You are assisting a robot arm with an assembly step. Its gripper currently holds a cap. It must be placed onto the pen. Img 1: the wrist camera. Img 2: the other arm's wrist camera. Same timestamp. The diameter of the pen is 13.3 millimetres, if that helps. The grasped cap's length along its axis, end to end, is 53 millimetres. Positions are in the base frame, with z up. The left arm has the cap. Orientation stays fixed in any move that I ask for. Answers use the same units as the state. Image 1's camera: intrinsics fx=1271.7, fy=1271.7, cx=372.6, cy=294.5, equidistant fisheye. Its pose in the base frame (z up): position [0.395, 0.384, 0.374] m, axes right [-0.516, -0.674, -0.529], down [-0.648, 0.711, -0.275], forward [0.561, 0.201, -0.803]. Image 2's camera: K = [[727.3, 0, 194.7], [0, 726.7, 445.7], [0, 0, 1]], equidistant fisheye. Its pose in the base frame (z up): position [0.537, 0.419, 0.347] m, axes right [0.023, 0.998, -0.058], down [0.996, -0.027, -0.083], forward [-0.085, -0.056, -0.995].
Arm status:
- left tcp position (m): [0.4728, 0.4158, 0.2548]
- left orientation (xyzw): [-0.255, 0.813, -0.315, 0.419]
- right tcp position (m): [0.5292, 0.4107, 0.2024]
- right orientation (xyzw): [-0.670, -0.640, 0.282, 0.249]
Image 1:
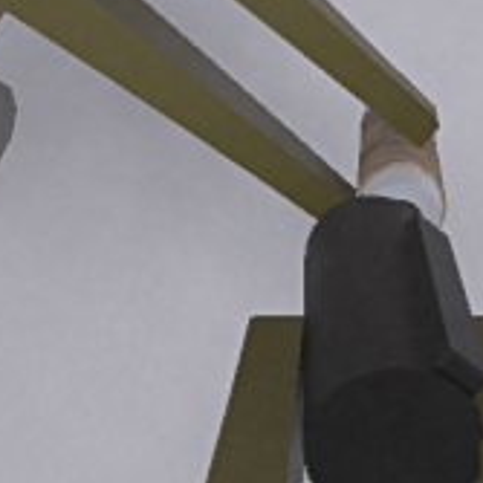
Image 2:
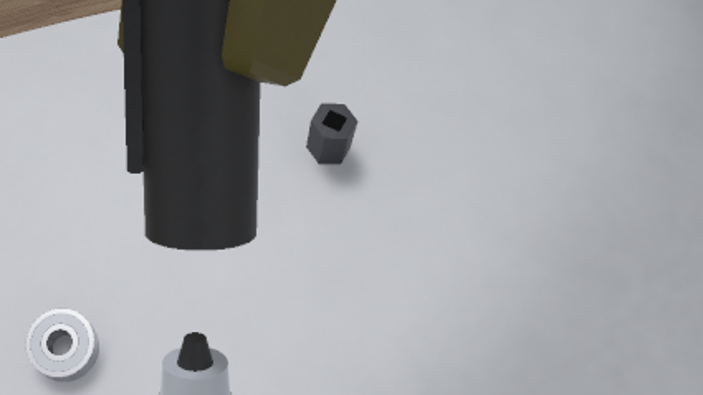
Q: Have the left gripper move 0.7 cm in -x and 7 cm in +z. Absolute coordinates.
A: [0.4658, 0.4158, 0.3248]
